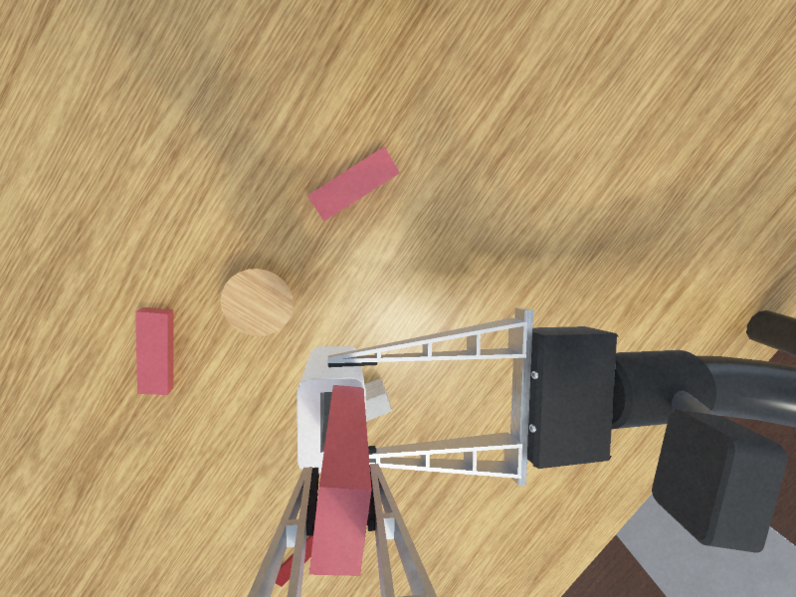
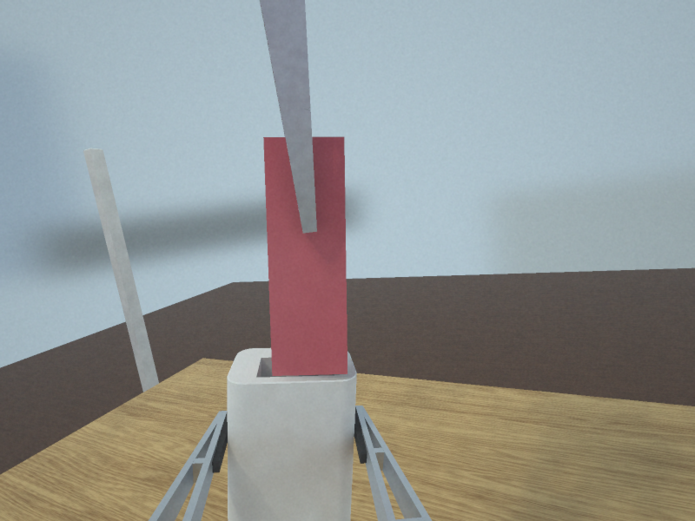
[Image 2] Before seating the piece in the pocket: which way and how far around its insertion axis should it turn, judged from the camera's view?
counterclockwise 6°
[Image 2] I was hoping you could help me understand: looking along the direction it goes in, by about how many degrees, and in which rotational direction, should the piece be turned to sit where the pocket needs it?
6° counterclockwise
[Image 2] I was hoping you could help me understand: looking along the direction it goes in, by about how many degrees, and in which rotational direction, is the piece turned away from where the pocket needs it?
6° clockwise
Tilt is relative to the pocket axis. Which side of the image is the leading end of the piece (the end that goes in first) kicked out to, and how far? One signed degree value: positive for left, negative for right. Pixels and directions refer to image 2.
-3°
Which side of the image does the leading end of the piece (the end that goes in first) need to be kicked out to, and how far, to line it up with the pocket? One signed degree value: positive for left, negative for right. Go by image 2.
3°
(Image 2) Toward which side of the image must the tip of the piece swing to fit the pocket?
Left
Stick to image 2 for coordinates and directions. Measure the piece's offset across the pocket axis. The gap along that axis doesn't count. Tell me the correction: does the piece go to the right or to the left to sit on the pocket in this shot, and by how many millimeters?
To the left, 5.3 millimeters
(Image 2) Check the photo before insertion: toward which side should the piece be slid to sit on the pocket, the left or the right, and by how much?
The left, 5.3 mm
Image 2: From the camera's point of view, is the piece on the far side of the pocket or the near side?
The near side
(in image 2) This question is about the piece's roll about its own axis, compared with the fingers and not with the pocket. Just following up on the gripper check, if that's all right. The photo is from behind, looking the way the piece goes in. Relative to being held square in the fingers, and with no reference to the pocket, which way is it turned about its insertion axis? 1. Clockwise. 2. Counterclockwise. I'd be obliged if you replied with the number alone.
1
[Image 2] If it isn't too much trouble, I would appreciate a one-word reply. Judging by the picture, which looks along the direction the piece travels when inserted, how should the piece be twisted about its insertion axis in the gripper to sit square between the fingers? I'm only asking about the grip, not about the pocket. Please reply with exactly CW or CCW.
CCW
